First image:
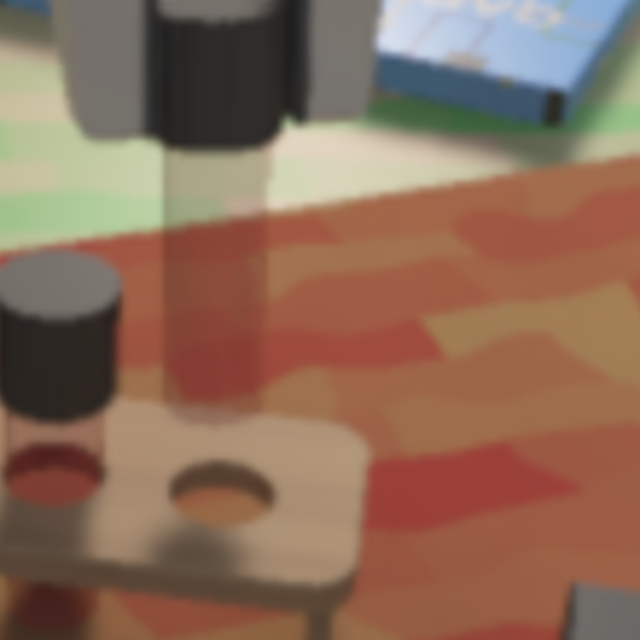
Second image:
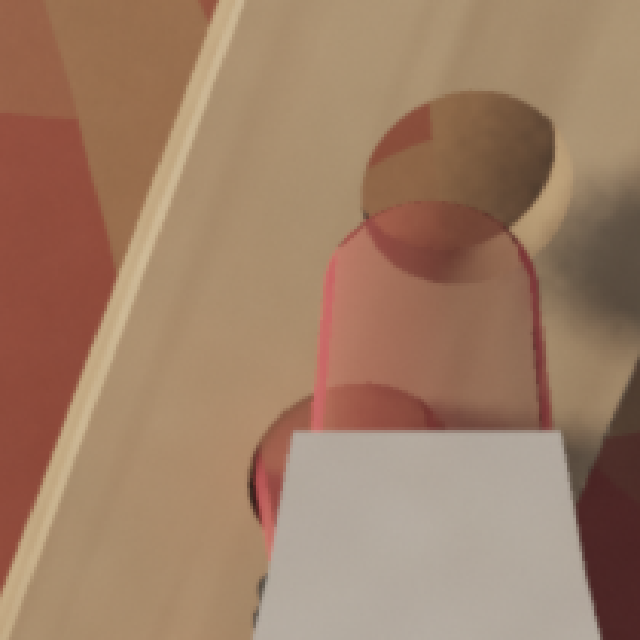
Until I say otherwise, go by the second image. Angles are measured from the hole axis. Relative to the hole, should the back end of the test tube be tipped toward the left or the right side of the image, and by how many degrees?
Toward the right side, 10 degrees
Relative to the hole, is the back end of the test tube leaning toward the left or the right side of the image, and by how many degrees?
Toward the left side, 10 degrees
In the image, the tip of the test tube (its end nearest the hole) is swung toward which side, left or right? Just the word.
right
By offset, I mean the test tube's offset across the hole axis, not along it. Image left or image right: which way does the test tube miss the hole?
Image left
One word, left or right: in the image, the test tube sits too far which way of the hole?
left
